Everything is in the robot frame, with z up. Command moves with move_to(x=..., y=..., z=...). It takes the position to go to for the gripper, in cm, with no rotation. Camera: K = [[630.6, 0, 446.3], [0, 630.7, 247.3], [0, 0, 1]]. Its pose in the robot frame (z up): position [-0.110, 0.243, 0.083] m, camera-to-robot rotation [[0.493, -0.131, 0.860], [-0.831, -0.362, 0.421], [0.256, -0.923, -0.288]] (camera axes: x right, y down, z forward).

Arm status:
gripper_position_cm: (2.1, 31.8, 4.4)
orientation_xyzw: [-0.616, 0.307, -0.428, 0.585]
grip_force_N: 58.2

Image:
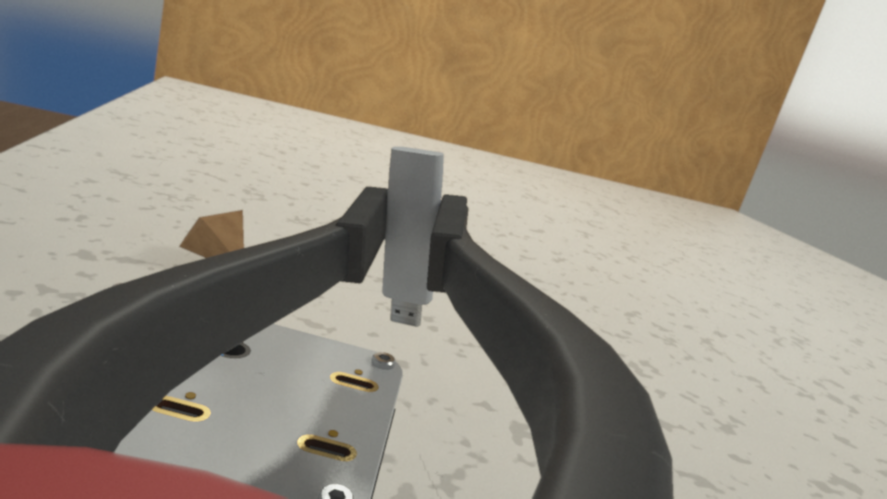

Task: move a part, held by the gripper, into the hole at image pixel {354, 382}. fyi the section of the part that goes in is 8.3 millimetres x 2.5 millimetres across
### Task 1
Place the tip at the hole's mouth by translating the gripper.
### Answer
move_to(x=-0.2, y=31.4, z=3.7)
